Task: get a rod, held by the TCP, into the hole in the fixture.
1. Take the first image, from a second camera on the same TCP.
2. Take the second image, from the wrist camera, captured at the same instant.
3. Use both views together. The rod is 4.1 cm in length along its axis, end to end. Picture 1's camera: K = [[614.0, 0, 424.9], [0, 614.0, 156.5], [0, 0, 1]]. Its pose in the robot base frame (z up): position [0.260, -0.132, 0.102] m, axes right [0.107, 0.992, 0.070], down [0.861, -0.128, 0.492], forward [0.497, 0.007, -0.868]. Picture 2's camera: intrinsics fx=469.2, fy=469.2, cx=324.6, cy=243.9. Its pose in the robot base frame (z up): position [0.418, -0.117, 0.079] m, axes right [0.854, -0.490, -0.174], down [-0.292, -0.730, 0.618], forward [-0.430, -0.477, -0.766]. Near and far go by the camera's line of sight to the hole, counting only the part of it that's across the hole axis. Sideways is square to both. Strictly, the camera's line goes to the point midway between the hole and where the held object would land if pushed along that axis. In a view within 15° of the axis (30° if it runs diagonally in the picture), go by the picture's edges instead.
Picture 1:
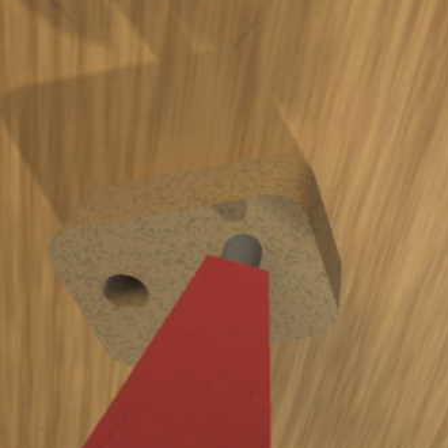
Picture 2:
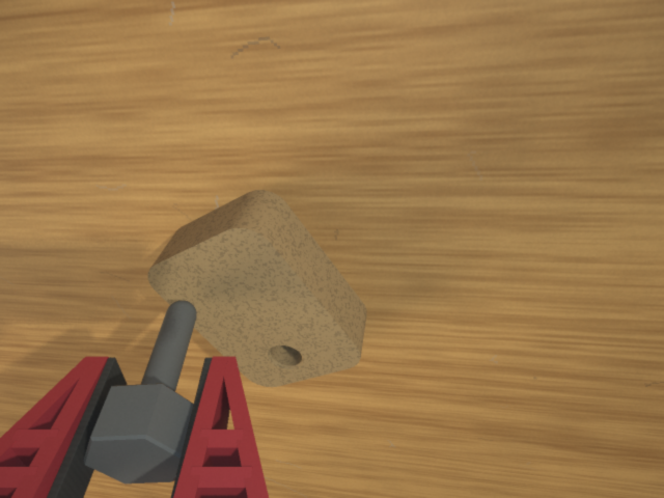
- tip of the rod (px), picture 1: [246, 239]
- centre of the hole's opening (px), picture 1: [123, 293]
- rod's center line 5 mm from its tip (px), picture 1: [240, 258]
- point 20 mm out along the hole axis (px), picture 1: [84, 368]
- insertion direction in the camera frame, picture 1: [-0.07, -0.49, 0.87]
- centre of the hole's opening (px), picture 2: [285, 357]
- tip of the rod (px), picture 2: [184, 304]
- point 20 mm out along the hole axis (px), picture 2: [266, 422]
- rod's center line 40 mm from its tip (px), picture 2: [136, 456]
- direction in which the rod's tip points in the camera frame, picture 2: [0.00, -0.63, 0.78]
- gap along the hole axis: 0.29 cm
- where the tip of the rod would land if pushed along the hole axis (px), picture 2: [189, 296]
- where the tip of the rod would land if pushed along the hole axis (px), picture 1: [249, 230]

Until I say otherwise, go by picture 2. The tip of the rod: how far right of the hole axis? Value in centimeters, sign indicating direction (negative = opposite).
-3.04

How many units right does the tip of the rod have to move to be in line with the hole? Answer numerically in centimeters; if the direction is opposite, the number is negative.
+3.04

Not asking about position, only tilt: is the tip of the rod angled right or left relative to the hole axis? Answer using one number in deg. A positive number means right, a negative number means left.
-9.3

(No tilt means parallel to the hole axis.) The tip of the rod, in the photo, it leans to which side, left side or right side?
left

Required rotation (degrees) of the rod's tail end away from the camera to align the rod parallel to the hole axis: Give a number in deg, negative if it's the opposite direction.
+3.8

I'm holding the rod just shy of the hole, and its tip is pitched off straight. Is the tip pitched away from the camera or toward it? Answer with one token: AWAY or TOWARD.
AWAY

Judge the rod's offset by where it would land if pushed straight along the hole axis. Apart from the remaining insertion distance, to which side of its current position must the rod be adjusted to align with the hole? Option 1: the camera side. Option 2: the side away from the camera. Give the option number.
2
